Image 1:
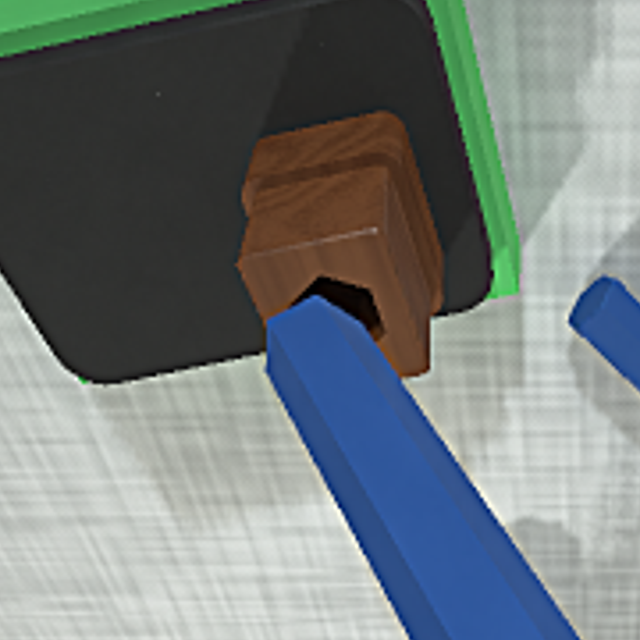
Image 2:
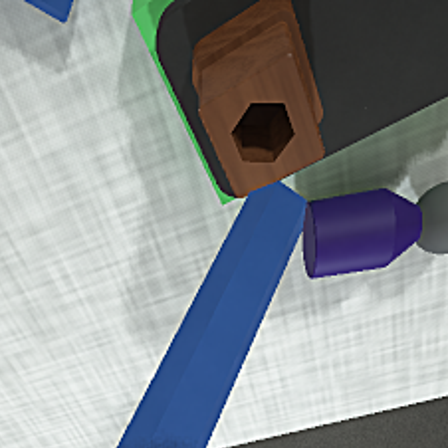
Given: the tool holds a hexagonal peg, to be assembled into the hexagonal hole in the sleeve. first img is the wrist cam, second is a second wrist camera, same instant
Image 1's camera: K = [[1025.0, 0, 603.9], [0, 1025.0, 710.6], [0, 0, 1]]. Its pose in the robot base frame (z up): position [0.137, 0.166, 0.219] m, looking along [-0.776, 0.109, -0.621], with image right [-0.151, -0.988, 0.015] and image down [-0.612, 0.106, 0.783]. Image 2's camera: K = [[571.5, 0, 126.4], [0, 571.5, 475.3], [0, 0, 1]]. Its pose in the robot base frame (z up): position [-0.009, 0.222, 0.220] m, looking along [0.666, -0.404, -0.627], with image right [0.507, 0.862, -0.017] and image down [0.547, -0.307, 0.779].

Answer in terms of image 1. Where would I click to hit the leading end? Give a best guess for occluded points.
(312, 344)

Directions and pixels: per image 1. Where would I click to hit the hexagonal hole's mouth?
(338, 320)

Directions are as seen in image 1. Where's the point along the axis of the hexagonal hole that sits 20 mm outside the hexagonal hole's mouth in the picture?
(329, 392)

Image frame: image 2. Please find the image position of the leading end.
(277, 209)

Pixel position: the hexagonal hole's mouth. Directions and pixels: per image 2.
(262, 133)

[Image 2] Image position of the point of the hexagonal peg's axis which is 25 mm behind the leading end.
(241, 282)

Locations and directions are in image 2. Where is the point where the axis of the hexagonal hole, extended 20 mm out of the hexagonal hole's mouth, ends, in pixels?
(267, 174)

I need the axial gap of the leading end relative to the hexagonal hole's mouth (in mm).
20.8

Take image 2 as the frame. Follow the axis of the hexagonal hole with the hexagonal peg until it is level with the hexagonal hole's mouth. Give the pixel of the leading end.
(271, 165)

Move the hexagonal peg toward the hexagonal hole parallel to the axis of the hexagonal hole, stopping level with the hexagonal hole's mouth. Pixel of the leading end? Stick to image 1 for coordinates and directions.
(323, 270)

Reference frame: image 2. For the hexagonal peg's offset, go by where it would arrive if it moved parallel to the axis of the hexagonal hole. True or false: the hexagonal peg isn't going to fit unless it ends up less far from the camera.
True

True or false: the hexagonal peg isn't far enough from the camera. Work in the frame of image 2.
False

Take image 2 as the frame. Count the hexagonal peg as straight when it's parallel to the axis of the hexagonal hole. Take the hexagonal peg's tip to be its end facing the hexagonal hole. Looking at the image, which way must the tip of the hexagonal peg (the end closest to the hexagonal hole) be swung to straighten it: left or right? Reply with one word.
left

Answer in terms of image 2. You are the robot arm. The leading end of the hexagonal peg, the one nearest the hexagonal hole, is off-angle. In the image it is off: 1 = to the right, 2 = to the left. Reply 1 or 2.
1

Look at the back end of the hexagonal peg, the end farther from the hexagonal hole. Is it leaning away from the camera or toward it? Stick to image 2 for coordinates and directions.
Away

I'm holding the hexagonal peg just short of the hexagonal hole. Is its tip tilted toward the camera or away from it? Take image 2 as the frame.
Toward the camera.

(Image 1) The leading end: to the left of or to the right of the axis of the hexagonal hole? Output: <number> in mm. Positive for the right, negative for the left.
-3.2

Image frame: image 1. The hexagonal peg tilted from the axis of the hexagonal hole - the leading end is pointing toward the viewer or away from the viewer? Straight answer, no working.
Away
